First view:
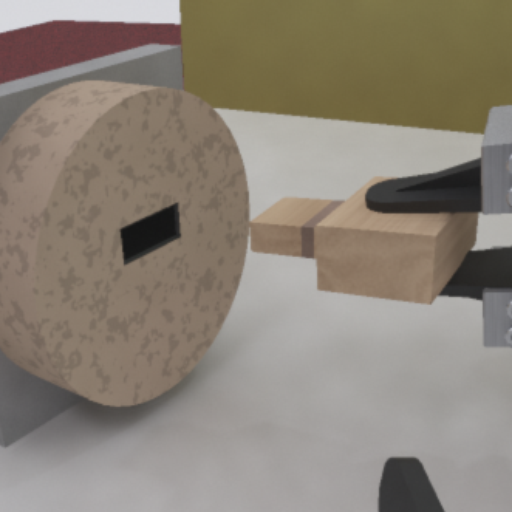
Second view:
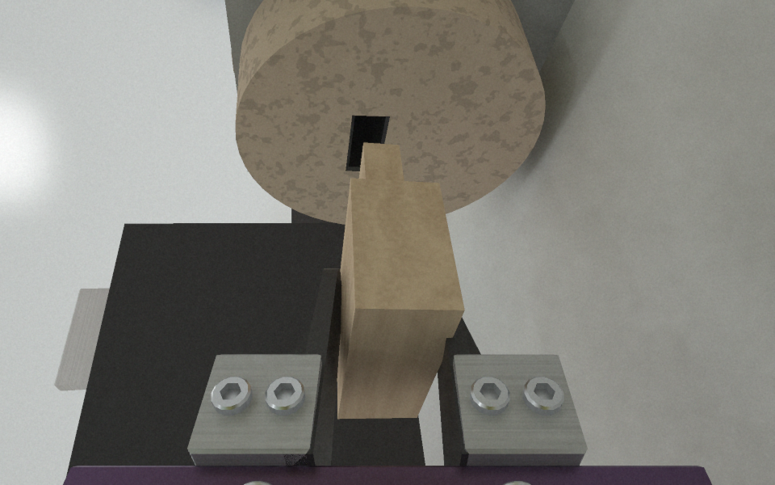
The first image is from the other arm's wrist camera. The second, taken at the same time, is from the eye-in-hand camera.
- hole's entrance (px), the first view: (151, 233)
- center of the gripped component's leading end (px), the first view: (267, 223)
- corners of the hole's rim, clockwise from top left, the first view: (122, 230), (176, 205), (178, 235), (126, 261)
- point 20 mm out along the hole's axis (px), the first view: (202, 246)
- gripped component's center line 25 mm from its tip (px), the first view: (347, 230)
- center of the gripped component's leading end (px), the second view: (375, 177)
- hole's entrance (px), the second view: (366, 145)
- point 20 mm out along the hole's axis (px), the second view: (371, 195)
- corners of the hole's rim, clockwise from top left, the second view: (355, 117), (386, 118), (376, 169), (348, 169)
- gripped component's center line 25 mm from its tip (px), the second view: (381, 251)
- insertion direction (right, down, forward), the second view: [-0.10, -0.85, 0.51]
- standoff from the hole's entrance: 28.9 mm
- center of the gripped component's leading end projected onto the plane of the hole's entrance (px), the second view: (366, 99)
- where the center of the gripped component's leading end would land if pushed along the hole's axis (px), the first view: (192, 207)
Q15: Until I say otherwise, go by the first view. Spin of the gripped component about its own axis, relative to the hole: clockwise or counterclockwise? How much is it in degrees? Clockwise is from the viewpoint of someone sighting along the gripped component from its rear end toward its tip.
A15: 0°
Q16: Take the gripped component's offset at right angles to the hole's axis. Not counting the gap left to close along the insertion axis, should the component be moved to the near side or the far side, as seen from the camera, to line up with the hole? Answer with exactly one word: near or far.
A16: near
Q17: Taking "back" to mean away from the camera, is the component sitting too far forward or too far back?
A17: too far back
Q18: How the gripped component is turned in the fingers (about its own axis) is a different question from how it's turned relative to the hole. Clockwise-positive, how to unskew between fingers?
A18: -8°
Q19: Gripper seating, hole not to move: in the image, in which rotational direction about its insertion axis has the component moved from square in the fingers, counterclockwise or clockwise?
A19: Clockwise
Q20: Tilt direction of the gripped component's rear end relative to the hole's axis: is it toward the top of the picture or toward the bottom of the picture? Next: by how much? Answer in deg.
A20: up, 7°
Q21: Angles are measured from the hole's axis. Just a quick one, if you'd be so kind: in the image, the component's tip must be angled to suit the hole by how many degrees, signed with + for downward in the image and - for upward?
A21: -7°
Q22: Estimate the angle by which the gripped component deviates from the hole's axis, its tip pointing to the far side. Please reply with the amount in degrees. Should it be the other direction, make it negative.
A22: -7
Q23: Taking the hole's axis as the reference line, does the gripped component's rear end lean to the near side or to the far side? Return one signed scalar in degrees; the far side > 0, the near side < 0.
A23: 7
